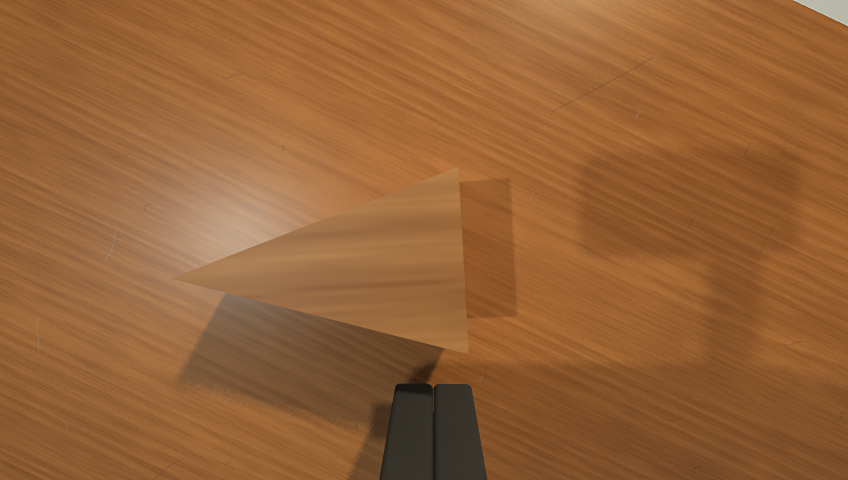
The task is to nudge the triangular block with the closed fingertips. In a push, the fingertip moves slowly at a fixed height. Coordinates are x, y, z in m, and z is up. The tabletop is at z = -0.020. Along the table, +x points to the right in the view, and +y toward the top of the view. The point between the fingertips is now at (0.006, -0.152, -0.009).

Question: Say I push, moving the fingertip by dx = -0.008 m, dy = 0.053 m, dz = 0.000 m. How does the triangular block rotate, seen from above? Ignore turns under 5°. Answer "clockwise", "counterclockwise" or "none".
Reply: counterclockwise
